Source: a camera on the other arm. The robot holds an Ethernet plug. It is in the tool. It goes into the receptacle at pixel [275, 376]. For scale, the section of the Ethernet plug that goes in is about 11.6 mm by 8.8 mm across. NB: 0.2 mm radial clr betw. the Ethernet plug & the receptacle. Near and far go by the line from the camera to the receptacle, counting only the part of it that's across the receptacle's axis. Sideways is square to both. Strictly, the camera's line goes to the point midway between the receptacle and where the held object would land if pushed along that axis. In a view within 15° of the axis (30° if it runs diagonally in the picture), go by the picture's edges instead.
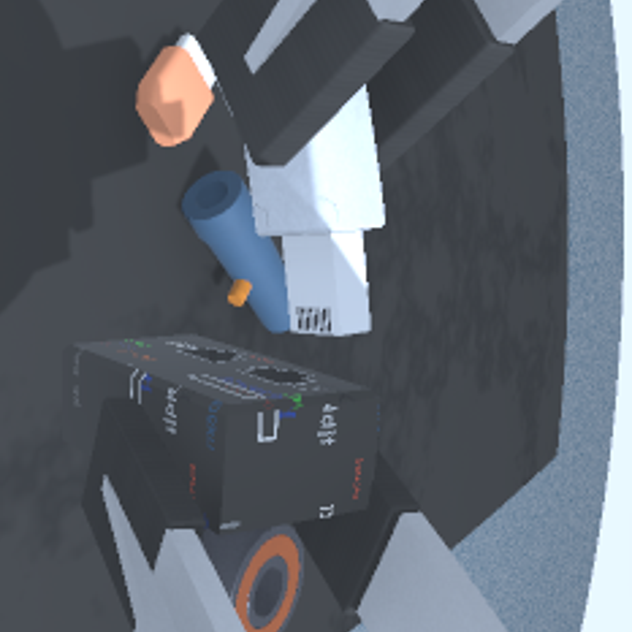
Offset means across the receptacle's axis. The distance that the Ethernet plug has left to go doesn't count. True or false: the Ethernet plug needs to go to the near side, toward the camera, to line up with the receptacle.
False
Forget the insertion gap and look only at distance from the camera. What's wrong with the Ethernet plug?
Too close to the camera.
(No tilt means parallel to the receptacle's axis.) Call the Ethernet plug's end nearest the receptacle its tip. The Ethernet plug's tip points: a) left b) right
b
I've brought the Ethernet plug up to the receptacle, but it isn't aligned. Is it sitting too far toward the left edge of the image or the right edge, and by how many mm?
The right edge, 9 mm
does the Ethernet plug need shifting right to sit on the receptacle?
no
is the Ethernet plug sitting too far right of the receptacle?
yes
